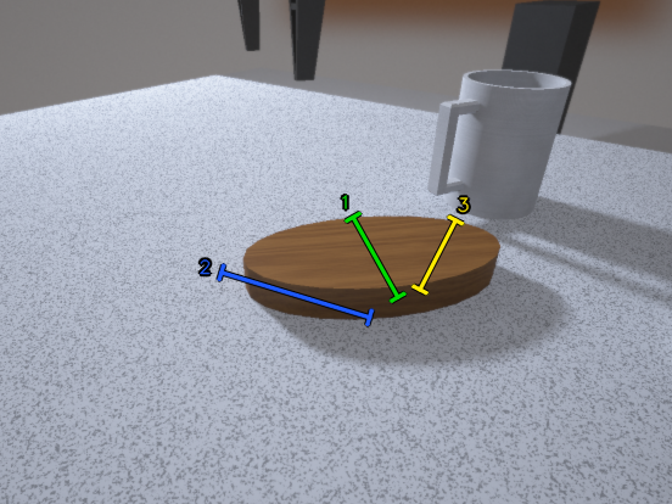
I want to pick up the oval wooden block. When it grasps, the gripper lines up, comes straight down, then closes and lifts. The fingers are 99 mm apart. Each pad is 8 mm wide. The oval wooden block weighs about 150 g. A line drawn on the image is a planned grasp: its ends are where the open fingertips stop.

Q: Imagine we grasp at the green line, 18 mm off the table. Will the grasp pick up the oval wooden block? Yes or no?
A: Yes
